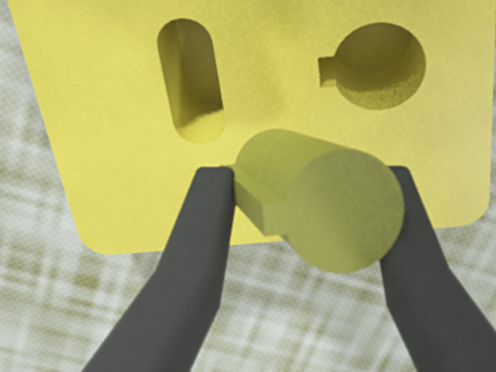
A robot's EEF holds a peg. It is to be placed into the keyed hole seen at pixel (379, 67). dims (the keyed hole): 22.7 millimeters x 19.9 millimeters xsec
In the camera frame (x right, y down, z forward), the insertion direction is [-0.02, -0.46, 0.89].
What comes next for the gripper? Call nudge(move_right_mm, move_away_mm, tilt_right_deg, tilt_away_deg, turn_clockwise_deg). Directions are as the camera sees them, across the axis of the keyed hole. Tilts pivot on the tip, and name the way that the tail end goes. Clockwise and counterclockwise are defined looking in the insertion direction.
nudge(22.6, -14.7, -16, 22, -5)
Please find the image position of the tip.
[276, 171]
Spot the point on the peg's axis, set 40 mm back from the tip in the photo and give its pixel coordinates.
[334, 205]
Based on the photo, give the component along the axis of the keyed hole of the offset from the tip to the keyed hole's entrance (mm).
14.7 mm
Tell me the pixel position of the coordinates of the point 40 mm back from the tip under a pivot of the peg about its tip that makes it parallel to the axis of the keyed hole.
[267, 308]
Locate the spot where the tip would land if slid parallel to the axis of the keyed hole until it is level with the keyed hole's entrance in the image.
[279, 137]
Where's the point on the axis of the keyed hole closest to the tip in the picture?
[386, 96]
